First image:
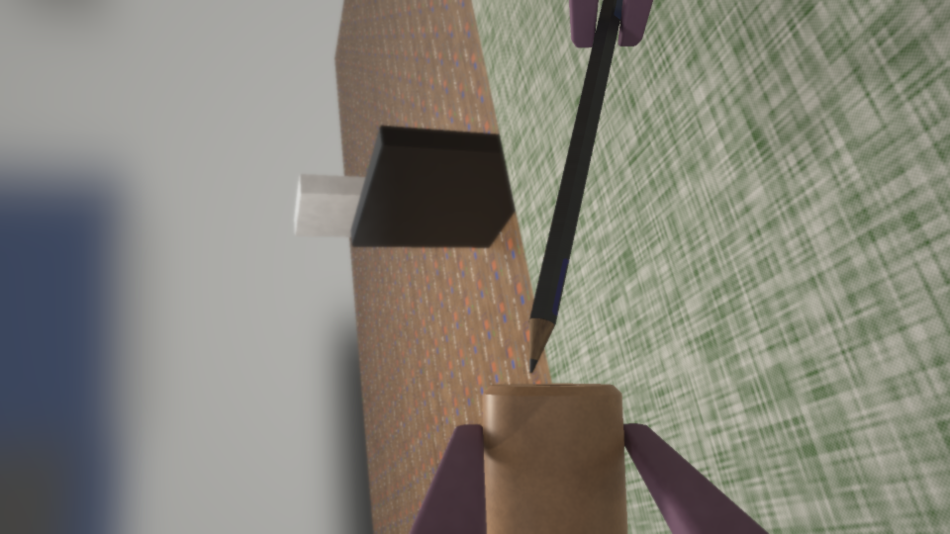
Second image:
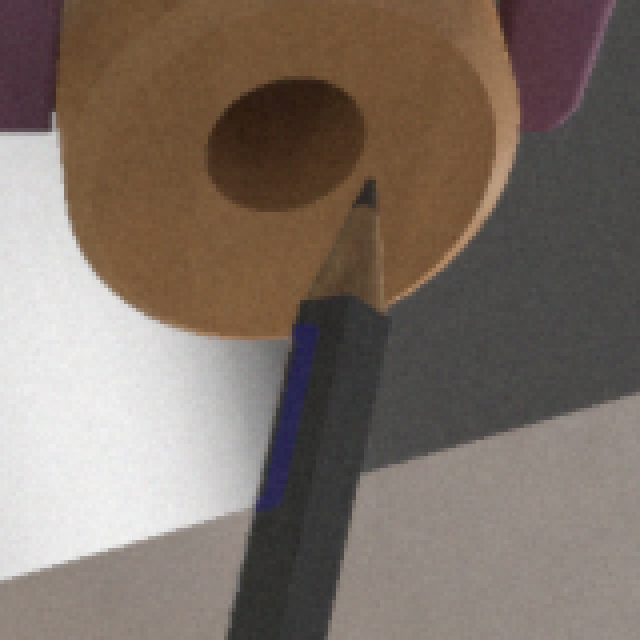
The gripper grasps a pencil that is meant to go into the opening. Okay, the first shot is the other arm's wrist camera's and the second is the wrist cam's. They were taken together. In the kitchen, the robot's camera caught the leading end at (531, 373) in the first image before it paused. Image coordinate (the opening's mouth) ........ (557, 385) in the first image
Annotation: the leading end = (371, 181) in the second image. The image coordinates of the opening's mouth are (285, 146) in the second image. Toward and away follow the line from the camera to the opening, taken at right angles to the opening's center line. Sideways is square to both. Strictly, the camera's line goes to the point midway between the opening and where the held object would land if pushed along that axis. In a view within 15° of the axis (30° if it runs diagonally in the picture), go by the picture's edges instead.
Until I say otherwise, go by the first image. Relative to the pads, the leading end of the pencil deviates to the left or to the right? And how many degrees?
16.0 degrees left
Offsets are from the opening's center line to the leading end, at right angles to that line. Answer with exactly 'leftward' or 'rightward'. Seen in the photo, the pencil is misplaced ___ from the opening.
leftward
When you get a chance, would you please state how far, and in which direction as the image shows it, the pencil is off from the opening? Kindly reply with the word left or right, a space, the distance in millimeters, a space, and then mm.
left 6 mm
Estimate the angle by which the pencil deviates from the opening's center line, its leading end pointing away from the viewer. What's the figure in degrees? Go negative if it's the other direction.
-15.3
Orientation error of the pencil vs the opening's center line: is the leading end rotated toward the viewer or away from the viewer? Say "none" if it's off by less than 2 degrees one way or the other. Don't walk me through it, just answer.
toward
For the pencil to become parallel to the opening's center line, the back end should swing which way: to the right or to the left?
left
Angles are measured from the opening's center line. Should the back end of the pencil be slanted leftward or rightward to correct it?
It should be slanted leftward.
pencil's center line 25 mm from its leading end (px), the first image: (552, 275)
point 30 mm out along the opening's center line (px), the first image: (553, 255)
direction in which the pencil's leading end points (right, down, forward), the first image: [-0.25, 0.90, -0.37]
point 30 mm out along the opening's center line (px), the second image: (342, 446)
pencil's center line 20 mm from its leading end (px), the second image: (320, 419)
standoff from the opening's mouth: 3 mm
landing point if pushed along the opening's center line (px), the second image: (365, 155)
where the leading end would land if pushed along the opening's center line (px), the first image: (531, 385)
